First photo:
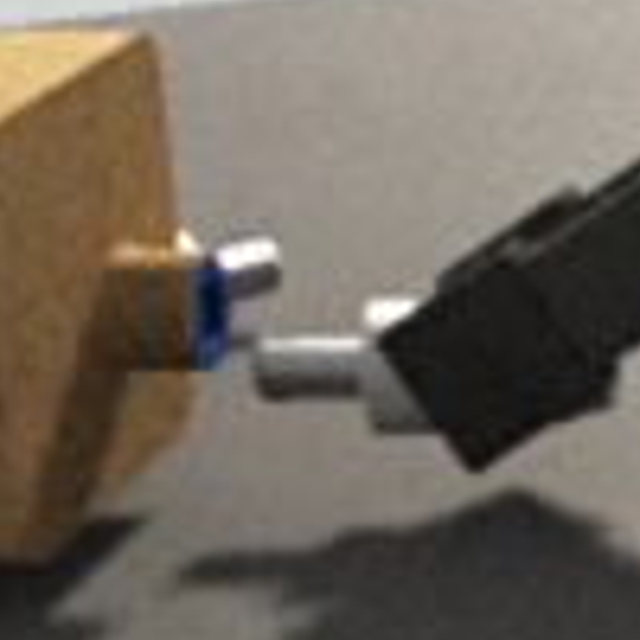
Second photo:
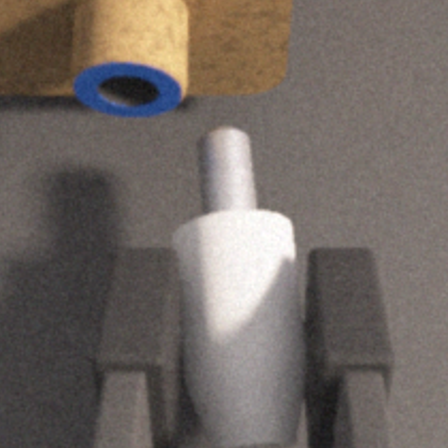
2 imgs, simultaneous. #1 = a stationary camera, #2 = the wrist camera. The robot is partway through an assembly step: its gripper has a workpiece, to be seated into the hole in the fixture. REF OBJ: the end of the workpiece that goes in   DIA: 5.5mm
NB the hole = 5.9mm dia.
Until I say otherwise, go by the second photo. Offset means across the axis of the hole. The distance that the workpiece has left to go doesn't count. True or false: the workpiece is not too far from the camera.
False

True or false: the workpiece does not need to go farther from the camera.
True

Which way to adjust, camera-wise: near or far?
Near.

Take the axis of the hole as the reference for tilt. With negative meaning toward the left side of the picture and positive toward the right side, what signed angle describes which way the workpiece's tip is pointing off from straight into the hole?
-6°

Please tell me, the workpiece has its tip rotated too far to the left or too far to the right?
Too far to the left.

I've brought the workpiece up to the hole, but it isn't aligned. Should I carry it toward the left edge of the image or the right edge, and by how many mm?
The left edge, 9.4 mm
